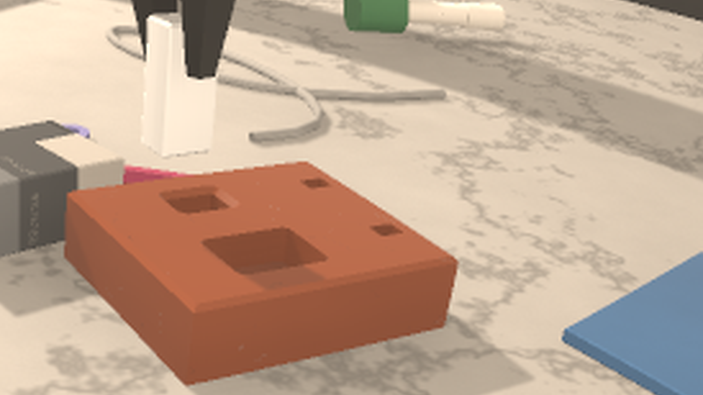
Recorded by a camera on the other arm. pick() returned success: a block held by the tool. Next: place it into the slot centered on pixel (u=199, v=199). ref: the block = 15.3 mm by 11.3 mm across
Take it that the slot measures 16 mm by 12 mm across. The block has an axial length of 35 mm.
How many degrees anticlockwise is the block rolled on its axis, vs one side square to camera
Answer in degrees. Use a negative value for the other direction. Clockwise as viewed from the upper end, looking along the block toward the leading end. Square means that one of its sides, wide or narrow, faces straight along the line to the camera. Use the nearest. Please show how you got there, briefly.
Across its leading end, its midline runs from (153, 151) to (197, 145)
Square to the camera, that would run from (150, 146) to (202, 151)
So it's rolled about 33° anticlockwise
Answer: +33
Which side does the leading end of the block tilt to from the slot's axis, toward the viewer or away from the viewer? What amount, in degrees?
0 deg
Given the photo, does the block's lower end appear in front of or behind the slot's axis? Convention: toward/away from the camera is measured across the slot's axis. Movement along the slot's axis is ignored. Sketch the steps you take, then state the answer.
Leading end at (176, 148), slot at (199, 199)
Gap along the axis ≈ 17.7 mm
Pushed straight in, it lands at (171, 211)
Its miss has a component of 14.6 px toward the viewer
Scale that way ≈ 1.46 px/mm
Offset = 14.6 / 1.46 = 10.0 mm
Answer: in front
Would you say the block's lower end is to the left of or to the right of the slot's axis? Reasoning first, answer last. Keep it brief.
Leading end at (176, 148), slot at (199, 199)
Gap along the axis ≈ 17.7 mm
Pushed straight in, it lands at (171, 211)
Its miss has a component of 26.9 px to the left
Scale that way ≈ 3.7 px/mm
Offset = 26.9 / 3.7 = 7.3 mm
Answer: left
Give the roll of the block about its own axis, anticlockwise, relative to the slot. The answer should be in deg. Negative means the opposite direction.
+3
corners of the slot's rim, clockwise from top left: (163, 194), (212, 187), (235, 204), (184, 211)
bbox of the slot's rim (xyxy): [163, 187, 235, 211]
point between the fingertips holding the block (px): (179, 71)
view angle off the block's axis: 70 deg
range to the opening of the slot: 29.7 cm
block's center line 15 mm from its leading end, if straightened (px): (180, 93)
